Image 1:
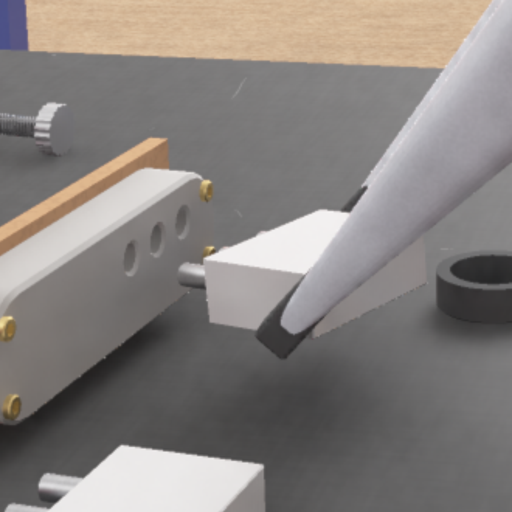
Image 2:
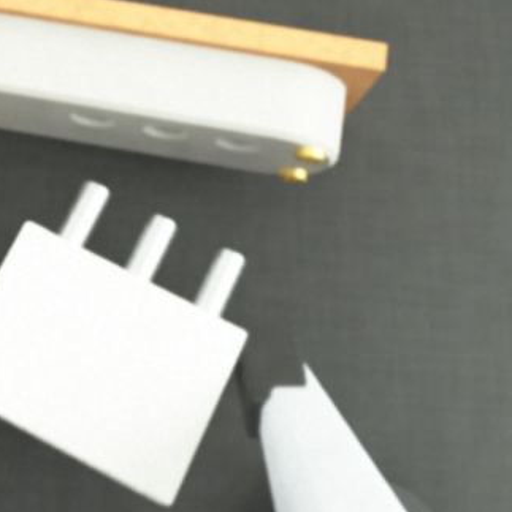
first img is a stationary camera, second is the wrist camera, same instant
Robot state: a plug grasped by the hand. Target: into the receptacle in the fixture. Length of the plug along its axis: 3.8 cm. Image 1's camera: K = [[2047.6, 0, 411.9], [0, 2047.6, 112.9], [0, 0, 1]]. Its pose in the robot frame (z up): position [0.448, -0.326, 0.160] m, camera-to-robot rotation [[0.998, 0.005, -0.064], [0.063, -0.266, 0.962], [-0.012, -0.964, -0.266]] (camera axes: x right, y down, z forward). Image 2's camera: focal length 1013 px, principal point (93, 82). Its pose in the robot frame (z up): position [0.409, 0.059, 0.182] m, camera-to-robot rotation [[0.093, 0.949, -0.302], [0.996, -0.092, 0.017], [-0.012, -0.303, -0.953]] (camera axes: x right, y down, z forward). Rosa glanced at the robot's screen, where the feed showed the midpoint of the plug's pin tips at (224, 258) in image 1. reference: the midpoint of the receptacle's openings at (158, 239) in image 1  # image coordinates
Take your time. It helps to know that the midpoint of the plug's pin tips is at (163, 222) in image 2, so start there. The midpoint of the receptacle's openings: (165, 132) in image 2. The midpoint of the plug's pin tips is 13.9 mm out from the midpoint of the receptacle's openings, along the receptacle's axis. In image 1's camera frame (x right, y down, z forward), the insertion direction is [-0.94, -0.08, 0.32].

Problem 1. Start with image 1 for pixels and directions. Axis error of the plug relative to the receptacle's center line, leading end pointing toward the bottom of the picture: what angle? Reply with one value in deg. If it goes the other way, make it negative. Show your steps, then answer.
Leading end at (224, 258)
30 mm back along its center line: (338, 274)
If it were straight, that would be at (360, 272)
The difference has a component of 3.9 px toward the bottom of the picture
At about 5.02 px/mm, that's 3.9 / 5.02 = 0.8 mm
Its back end leans asin(0.8 / 30) = 2° that way, so its leading end points toward the top of the picture
Answer: -2

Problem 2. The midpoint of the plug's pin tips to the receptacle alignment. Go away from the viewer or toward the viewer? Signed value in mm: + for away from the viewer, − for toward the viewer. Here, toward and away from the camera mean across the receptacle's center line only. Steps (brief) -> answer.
Image 1: leading end at (224, 258), receptacle at (158, 239)
Image 2: leading end at (163, 222), receptacle at (165, 132)
Let g be the gap along the axis, d the offset away from image 1's camera, and s the offset downward in image 1
s ≈ 2.4 mm
In image 1 it looks 13.9 mm out along the axis: 0.9 g + 0.43 d = 13.9
In image 2 it looks 2.1 mm across the axis (right is positive): 0.93 d - 0.37 s = 2.1
Solving: g = 13.9 mm, d = 3.2 mm
Answer: -3.2

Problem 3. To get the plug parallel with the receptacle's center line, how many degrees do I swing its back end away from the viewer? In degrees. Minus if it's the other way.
17
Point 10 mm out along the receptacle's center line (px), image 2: (155, 192)
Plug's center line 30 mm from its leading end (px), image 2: (78, 394)
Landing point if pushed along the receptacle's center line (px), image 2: (176, 139)
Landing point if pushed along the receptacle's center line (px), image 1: (163, 251)

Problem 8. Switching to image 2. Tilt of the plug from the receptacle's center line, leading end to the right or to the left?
Right
